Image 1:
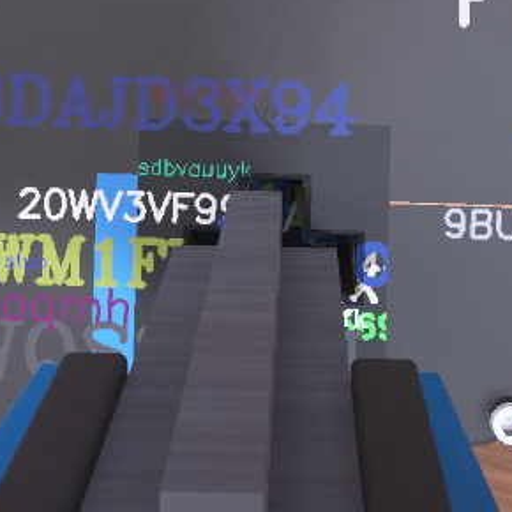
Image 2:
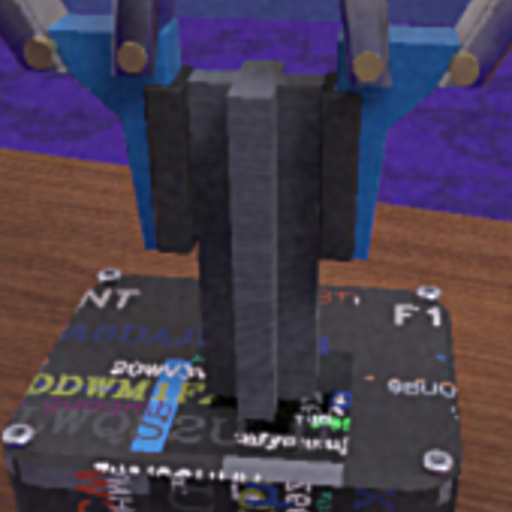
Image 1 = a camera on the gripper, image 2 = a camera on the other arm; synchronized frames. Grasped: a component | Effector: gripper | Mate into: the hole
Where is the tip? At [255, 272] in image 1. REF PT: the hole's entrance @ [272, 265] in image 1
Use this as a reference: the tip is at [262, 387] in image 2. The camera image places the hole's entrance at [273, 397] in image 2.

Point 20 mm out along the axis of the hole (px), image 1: [267, 334]
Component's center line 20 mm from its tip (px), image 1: [246, 344]
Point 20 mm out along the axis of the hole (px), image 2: [272, 313]
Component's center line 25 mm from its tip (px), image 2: [260, 280]
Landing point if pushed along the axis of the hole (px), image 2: [262, 396]
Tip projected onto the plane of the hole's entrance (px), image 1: [255, 265]
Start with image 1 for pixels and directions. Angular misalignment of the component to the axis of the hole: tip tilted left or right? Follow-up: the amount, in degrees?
0 deg
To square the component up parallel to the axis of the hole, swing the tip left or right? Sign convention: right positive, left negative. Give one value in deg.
0
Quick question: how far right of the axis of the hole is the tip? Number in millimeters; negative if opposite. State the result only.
-2.4
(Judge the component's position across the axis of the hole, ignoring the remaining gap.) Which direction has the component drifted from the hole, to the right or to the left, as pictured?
It has drifted to the left.
